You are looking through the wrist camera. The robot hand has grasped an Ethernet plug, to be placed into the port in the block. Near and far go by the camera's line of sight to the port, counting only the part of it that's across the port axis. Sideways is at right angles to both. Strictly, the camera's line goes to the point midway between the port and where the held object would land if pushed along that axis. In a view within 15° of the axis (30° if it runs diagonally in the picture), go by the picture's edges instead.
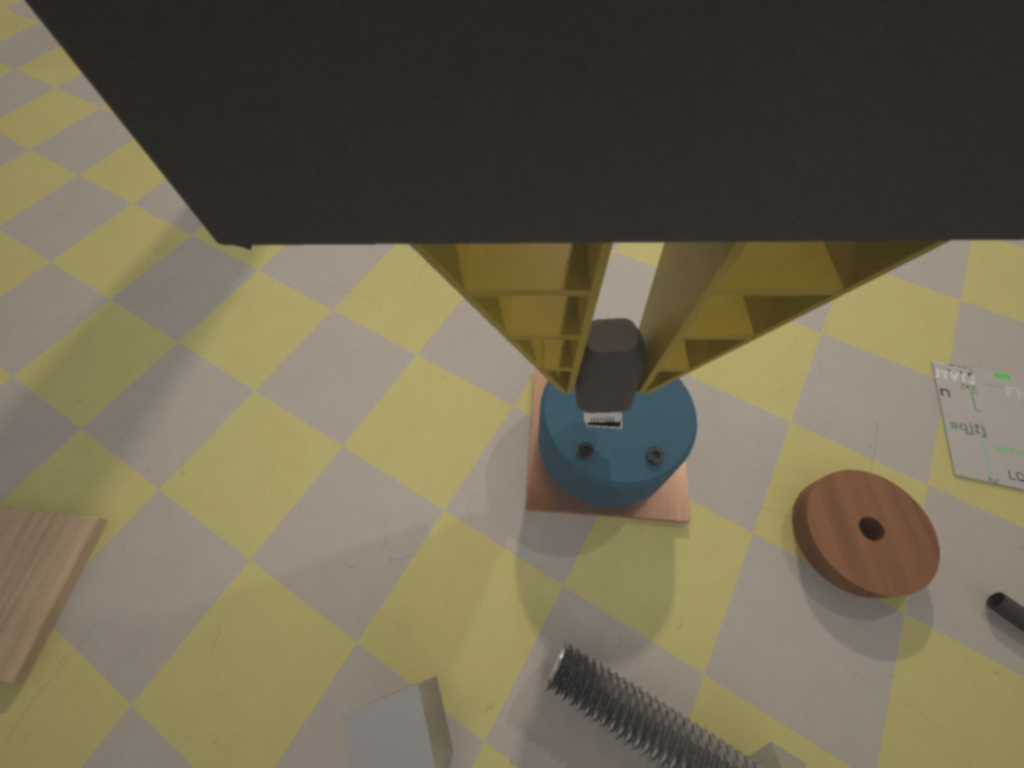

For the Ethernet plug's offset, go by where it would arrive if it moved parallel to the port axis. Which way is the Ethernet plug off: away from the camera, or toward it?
toward
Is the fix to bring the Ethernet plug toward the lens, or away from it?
Away from the lens, 3.0 mm.
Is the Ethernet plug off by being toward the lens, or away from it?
Toward the lens, 3.0 mm.
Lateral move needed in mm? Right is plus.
1.4 mm
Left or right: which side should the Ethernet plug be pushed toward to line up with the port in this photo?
right
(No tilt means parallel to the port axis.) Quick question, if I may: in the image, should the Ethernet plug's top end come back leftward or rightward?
It should come back 5° rightward.
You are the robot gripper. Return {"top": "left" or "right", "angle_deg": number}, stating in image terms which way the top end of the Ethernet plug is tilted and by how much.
{"top": "left", "angle_deg": 5}
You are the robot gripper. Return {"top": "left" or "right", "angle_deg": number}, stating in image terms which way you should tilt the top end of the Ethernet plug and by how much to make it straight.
{"top": "right", "angle_deg": 5}
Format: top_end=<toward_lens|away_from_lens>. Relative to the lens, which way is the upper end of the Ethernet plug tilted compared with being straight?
top_end=toward_lens
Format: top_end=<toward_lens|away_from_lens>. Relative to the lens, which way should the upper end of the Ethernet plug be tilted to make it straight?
top_end=away_from_lens
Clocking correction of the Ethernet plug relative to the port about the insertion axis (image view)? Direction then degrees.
CW 4 deg
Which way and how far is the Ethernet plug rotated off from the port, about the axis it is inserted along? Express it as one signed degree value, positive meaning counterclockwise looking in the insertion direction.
+4°
